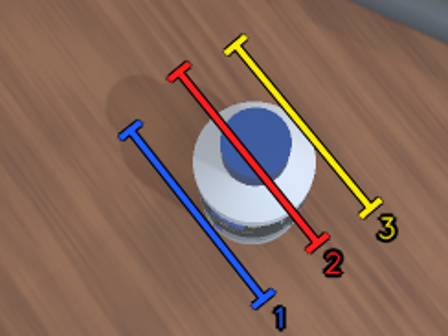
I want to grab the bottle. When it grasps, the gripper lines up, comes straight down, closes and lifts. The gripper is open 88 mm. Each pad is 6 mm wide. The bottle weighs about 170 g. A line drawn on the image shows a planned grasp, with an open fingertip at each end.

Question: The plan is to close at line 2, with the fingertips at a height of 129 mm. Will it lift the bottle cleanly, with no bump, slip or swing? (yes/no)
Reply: yes
